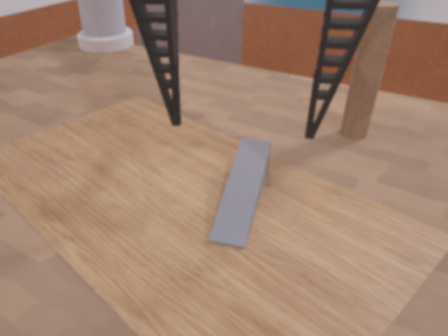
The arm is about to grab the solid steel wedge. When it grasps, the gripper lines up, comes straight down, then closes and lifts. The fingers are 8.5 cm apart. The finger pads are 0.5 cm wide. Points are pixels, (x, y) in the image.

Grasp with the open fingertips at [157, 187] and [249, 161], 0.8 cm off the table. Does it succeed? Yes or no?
No
